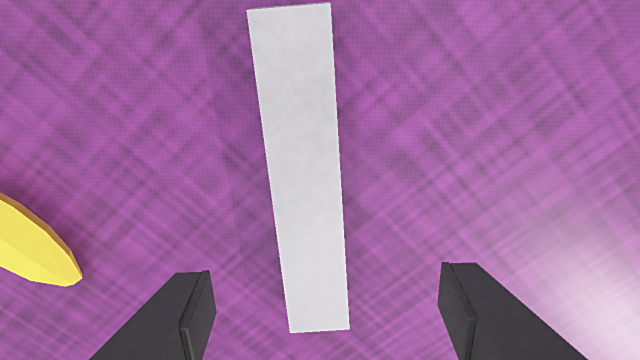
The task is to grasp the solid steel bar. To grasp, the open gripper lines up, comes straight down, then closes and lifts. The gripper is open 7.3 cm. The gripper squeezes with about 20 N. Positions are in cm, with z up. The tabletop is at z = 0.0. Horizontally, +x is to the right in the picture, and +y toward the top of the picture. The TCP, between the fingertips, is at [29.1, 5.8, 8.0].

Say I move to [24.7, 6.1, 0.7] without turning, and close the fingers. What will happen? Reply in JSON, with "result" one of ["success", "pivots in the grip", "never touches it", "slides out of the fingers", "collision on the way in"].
{"result": "collision on the way in"}

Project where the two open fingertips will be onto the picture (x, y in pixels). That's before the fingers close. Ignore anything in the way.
[156, 186] and [308, 180]

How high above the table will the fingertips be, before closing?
0.7 cm

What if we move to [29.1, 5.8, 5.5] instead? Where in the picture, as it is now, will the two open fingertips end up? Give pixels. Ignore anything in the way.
[228, 248] and [421, 241]

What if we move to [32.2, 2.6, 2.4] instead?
[312, 268] and [465, 262]

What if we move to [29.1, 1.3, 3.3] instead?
[245, 303] and [400, 297]
